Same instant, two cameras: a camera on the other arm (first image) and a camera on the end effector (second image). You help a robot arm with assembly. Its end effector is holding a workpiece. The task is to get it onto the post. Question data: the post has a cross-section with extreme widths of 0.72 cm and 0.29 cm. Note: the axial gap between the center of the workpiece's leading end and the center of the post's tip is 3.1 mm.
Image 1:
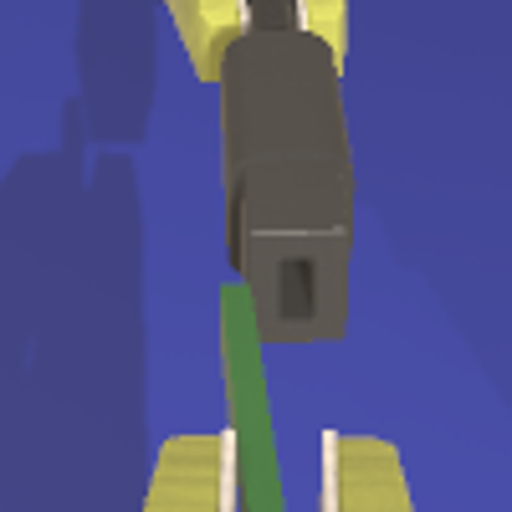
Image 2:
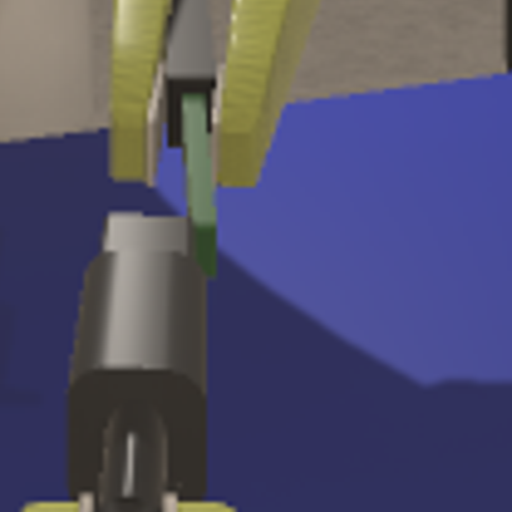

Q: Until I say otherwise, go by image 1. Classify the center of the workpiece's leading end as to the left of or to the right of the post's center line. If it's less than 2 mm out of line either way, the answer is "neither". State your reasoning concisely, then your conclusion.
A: Leading end at (297,289), post at (234,311)
Gap along the axis ≈ 3.1 mm
Pushed straight on, it lands at (301,309)
Its miss has a component of 66.2 px to the right
Scale that way ≈ 10.27 px/mm
Offset = 66.2 / 10.27 = 6.4 mm
Answer: right
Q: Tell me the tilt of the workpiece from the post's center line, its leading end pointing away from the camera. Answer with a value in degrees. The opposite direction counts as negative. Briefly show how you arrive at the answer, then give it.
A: Leading end at (297,289)
50 mm back along its center line: (269,11)
If it were straight, that would be at (249,40)
The difference has a component of 25.7 px nearer to the camera
At about 6.87 px/mm, that's 25.7 / 6.87 = 3.7 mm
Its rear end leans asin(3.7 / 50) = 4° that way, so its leading end points further from the camera
Answer: 4
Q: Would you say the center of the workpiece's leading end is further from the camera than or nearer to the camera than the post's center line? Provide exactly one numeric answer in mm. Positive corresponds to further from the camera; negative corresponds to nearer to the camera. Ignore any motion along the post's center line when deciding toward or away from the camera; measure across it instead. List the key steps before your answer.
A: Image 1: leading end at (297,289), post at (234,311)
Image 2: leading end at (148,271), post at (204,253)
Let g be the gap along the axis, d the offset away from image 1's camera, and s the offset to the right in image 1
s ≈ 6.4 mm
In image 1 it looks 1.2 mm out along the axis: 0.63 g - 0.78 d + 0.02 s = 1.2
In image 2 it looks 1.5 mm out along the axis: 0.56 g + 0.81 d - 0.18 s = 1.5
Solving: g = 3.1 mm, d = 1.1 mm
Answer: 1.1
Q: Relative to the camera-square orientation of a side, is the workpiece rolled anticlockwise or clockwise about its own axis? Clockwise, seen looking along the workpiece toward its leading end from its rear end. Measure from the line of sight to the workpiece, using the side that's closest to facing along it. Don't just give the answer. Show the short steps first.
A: Across its leading end, its midline runs from (246,290) to (348,287)
Square to the camera, that would run from (246,294) to (348,284)
So it's rolled about 5° anticlockwise
Answer: anticlockwise
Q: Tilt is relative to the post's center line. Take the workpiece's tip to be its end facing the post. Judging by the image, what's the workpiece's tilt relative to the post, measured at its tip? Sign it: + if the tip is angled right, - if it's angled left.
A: -4°
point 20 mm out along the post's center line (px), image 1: (218,191)
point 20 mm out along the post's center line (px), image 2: (213,363)
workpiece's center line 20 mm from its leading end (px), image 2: (141,370)
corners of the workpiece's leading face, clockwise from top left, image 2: (104,213), (194,215), (192,327), (104,325)
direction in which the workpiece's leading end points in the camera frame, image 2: [0.07, -0.28, 0.96]
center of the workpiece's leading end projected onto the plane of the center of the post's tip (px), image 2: (148,255)
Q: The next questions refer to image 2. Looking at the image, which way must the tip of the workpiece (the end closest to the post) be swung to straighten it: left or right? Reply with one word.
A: left
